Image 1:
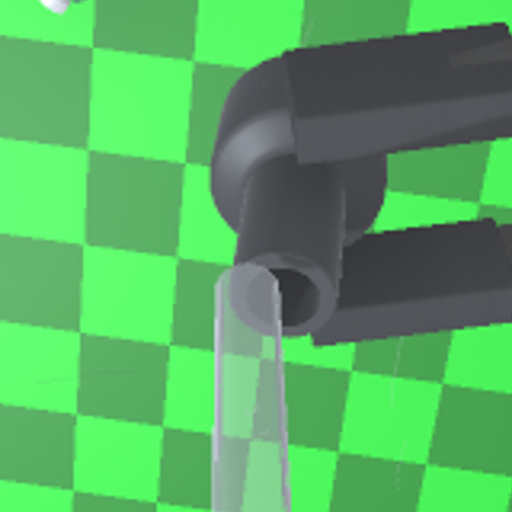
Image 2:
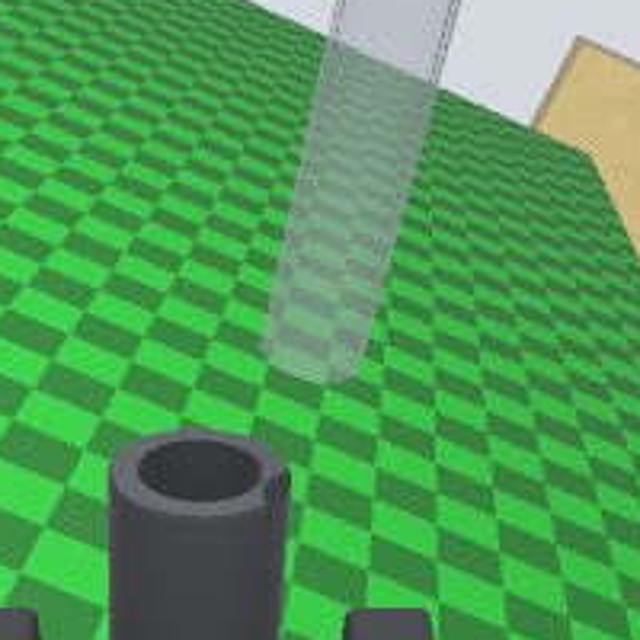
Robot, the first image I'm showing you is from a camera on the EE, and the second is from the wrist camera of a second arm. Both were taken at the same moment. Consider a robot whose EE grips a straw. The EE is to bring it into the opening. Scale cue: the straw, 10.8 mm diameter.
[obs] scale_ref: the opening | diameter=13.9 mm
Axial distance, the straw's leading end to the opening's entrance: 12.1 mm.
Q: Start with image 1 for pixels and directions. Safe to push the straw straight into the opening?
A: Not yet. Swing the straw's back end 6° left and 9° farther from the camera, pivoting on its leading end. Shift the straw 6.4 mm right and 10.6 mm farther from the camera. Then slide it straight in.
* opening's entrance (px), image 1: (282, 298)
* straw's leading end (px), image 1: (247, 291)
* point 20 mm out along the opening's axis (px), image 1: (273, 373)
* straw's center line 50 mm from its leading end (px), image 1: (251, 480)
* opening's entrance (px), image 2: (199, 469)
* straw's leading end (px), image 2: (310, 354)
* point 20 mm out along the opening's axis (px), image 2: (205, 297)
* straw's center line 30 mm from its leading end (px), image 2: (379, 77)
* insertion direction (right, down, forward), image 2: [-0.02, 0.84, 0.53]
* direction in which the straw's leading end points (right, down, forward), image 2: [-0.15, 0.76, 0.63]
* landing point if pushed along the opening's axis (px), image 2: (302, 452)
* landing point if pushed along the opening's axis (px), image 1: (254, 247)
